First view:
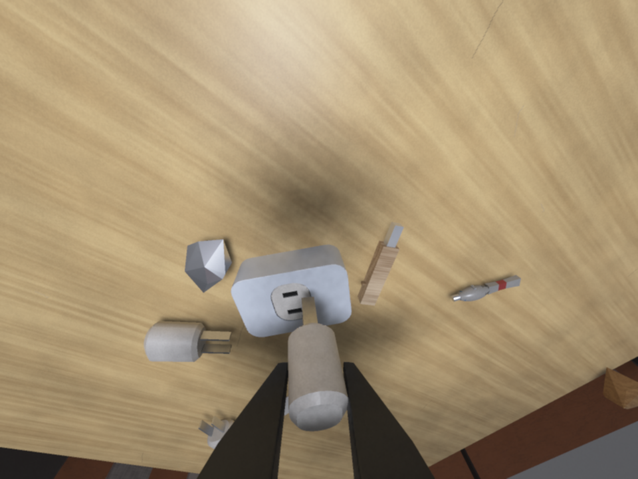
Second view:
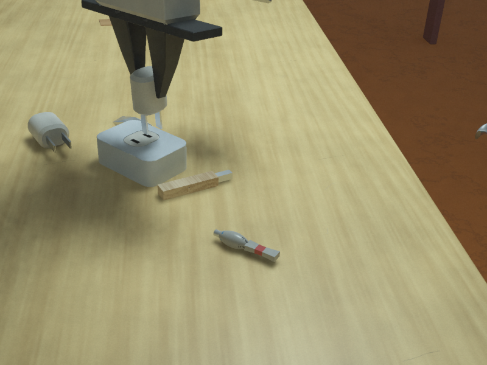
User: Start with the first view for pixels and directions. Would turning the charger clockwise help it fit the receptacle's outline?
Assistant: No.
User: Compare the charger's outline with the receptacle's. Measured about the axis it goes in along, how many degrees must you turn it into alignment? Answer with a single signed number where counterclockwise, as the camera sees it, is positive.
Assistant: +9 degrees
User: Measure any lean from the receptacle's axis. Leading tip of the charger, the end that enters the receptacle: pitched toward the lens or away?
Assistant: Toward the lens
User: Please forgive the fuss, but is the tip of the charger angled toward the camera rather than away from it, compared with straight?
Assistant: Yes
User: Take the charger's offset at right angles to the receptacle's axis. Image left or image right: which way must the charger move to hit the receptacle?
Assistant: Image left
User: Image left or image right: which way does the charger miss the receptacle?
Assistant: Image right
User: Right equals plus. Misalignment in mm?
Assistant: 8.1 mm
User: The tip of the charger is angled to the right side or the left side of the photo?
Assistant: It is angled to the left side.
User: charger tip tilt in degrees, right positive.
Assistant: -2
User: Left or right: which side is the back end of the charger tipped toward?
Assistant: Right
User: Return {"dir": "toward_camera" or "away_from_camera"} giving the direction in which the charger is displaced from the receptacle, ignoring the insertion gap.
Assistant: {"dir": "toward_camera"}
